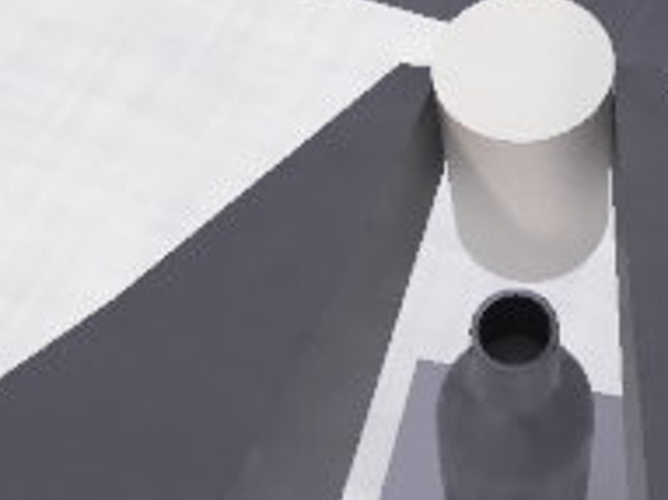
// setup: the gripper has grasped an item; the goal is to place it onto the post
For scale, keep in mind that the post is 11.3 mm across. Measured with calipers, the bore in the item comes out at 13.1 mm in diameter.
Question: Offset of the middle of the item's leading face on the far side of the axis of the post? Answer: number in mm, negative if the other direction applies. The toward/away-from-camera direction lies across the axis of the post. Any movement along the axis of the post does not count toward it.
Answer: 4
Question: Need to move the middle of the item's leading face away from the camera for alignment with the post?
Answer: No
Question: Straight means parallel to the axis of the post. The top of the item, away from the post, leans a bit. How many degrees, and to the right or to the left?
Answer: 2° to the left
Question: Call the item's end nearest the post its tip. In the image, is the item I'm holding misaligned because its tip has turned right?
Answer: Yes
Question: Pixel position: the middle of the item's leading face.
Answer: (532, 211)
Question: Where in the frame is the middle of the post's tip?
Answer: (514, 329)
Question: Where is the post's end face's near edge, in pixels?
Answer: (514, 374)
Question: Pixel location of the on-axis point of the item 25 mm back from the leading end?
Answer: (524, 86)
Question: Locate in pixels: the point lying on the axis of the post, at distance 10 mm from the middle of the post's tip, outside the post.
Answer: (514, 294)
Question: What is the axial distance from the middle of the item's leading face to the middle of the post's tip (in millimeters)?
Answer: 23 mm
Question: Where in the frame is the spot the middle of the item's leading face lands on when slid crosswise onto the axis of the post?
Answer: (513, 240)
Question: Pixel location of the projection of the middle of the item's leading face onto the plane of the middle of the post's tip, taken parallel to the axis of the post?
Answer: (530, 302)
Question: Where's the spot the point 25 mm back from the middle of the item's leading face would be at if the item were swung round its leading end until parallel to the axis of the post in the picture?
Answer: (533, 86)
